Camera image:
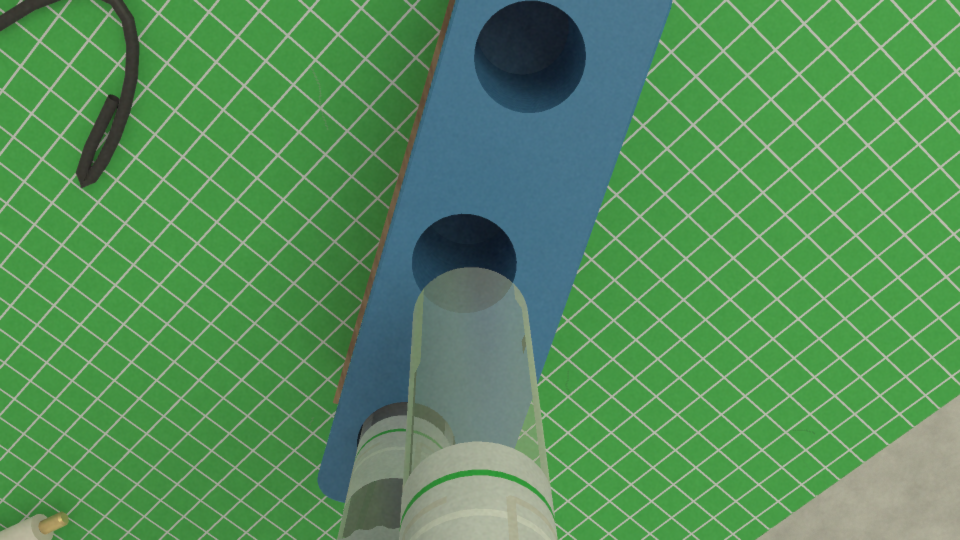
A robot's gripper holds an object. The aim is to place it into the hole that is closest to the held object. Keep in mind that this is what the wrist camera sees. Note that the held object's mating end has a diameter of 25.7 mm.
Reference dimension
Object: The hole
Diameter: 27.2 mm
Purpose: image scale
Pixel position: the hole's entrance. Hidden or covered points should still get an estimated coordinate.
(464, 264)
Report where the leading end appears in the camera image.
(470, 316)
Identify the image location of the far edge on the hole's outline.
(462, 313)
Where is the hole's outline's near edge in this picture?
(466, 213)
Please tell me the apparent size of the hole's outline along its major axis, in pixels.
105
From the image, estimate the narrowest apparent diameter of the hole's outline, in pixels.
99
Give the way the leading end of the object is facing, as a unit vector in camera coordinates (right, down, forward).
[-0.02, -0.45, 0.89]
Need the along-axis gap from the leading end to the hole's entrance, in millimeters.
40
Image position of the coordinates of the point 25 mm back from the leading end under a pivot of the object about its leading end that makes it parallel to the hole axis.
(469, 362)
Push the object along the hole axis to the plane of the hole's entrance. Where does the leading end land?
(472, 259)
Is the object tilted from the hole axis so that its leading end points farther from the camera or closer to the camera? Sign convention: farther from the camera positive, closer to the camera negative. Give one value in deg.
-7.5
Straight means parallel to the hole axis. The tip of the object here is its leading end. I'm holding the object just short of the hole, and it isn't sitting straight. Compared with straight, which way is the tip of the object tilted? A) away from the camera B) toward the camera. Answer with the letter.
B
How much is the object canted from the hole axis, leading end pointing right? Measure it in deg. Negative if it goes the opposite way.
-2.0
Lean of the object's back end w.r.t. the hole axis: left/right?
Right
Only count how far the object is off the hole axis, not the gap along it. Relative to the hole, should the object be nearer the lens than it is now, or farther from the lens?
Farther
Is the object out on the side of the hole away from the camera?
No
